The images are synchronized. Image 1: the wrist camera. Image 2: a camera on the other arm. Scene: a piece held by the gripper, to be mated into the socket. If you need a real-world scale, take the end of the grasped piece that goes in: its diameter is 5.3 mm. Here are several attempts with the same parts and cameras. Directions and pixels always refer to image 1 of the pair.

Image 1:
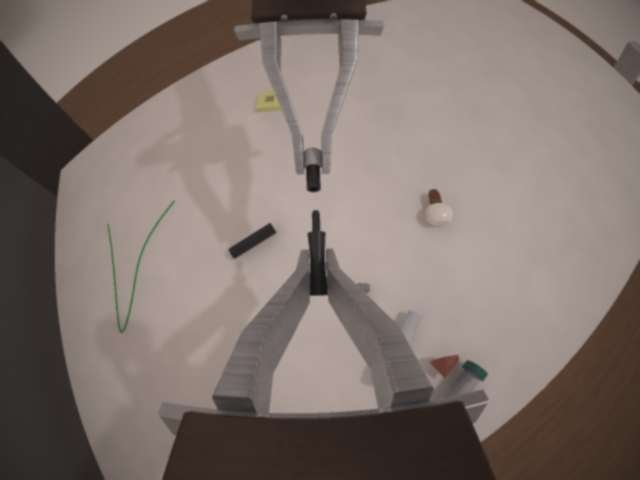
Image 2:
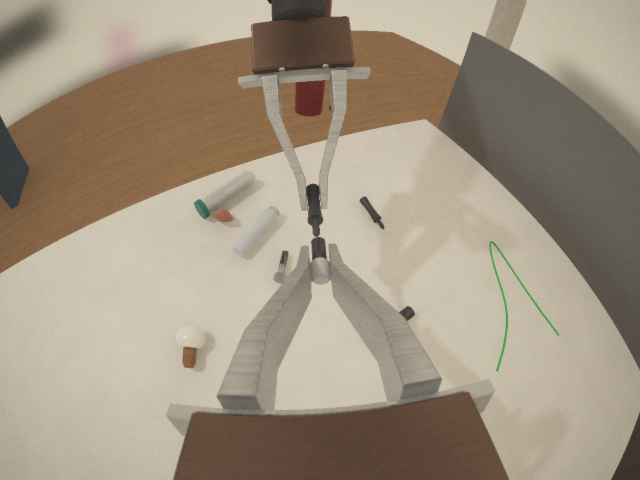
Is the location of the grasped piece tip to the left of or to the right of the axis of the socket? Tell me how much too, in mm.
right, 0.9 mm

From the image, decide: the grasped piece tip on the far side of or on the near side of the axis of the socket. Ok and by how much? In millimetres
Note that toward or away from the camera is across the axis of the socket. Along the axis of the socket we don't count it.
far side, 7.3 mm

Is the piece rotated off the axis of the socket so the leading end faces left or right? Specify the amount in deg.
0°
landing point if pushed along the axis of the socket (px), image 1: [315, 194]

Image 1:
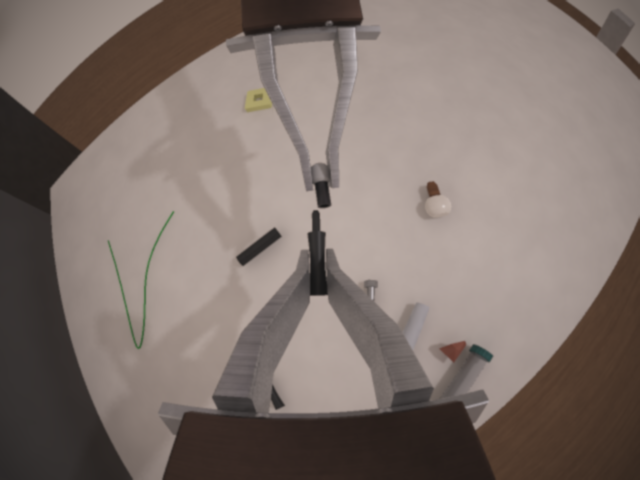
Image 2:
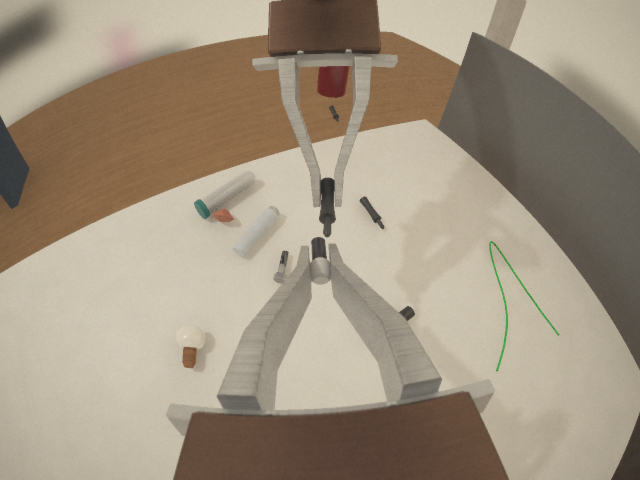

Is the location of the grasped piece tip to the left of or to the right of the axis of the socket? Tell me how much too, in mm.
left, 6.0 mm

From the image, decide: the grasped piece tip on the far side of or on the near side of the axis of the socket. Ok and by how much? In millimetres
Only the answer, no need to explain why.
near side, 1.7 mm

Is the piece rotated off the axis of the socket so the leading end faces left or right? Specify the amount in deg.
right, 5°
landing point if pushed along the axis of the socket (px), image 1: [315, 206]
